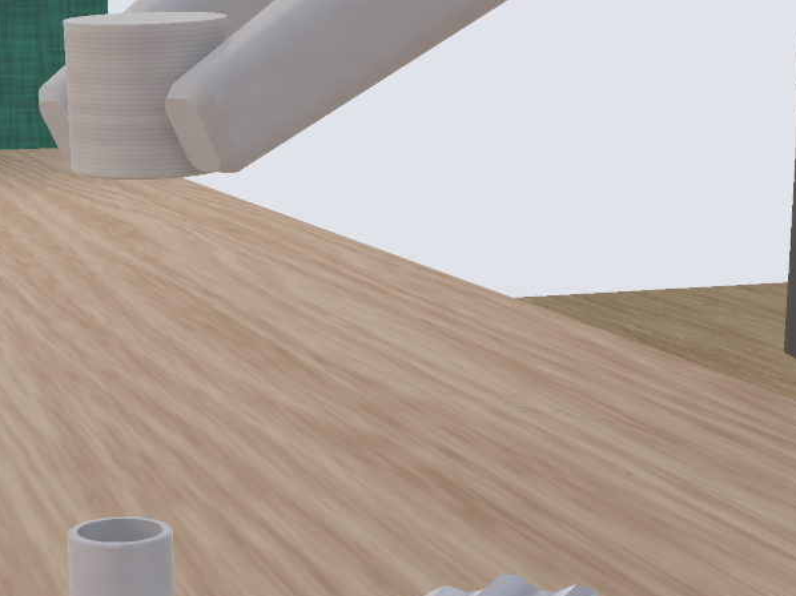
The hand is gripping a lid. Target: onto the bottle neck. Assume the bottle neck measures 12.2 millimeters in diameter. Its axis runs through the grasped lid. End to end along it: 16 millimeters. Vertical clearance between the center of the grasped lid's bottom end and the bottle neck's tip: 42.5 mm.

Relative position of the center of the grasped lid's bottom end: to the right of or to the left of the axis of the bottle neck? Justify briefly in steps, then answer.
Leading end at [151, 167], bottle neck at [120, 530]
Gap along the axis ≈ 42.5 mm
Pushed straight on, it lands at [161, 544]
Its miss has a component of 40.5 px right
Scale that way ≈ 8.72 px/mm
Offset = 40.5 / 8.72 = 4.6 mm
=> right
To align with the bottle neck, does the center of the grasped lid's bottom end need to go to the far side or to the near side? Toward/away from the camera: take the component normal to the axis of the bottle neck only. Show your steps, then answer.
Leading end at [151, 167], bottle neck at [120, 530]
Gap along the axis ≈ 42.5 mm
Pushed straight on, it lands at [161, 544]
Its miss has a component of 15.5 px to the near side
Scale that way ≈ 2.42 px/mm
Offset = 15.5 / 2.42 = 6.4 mm
=> far side
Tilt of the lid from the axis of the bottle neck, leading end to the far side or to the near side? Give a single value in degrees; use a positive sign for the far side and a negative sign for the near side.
4
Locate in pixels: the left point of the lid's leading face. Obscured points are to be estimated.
[71, 170]
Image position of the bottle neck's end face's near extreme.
[120, 545]
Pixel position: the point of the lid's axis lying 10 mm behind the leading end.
[147, 73]
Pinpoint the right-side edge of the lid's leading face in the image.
[231, 164]
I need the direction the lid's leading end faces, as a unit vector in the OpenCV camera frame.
[0.03, 0.96, 0.29]
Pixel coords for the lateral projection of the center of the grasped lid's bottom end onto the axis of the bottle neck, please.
[109, 163]
